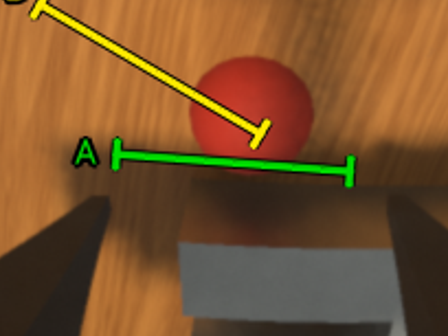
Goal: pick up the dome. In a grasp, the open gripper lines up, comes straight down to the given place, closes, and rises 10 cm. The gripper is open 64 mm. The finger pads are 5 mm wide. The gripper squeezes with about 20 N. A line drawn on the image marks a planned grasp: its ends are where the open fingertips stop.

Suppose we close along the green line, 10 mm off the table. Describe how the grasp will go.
It slips out as the fingers close.
